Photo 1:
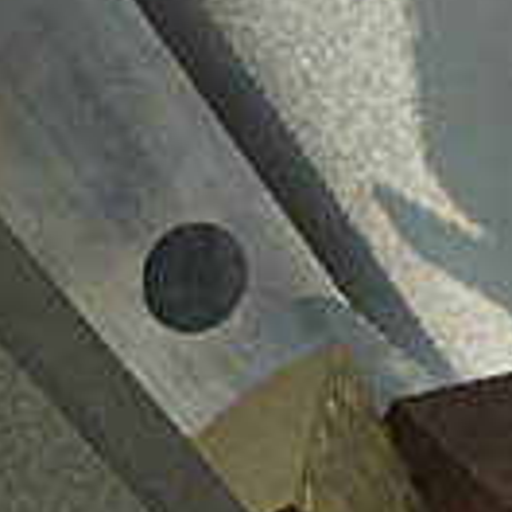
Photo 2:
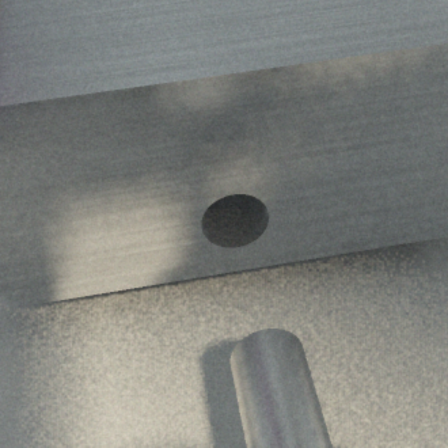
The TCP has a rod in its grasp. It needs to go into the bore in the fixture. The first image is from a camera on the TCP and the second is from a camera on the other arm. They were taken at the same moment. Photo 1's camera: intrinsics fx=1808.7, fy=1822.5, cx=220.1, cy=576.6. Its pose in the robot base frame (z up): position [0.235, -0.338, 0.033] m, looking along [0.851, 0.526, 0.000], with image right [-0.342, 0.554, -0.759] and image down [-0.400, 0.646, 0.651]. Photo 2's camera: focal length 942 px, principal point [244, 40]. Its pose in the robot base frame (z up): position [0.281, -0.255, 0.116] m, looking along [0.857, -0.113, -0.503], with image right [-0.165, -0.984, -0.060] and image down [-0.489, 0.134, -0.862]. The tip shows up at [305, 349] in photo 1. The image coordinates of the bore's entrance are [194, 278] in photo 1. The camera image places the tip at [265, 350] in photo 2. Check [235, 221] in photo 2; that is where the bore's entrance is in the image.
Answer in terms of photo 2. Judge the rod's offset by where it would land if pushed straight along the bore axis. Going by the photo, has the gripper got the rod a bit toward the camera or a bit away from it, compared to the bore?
A bit away from the camera, 1.1 mm.

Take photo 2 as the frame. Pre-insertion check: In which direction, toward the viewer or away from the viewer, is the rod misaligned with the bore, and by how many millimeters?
Away from the viewer, 1.1 mm
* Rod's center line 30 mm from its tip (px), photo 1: [453, 491]
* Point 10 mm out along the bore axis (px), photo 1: [231, 307]
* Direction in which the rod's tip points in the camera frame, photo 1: [-0.30, -0.43, 0.85]
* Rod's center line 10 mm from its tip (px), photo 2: [279, 408]
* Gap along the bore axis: 25.5 mm
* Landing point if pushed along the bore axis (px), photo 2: [236, 226]
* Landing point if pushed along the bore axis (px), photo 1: [203, 270]
